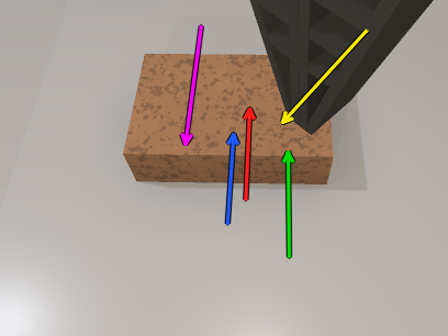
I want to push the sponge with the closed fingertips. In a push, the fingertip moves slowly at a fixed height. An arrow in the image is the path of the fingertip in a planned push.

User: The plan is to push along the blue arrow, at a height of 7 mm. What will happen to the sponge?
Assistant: It slides along with almost no turn.
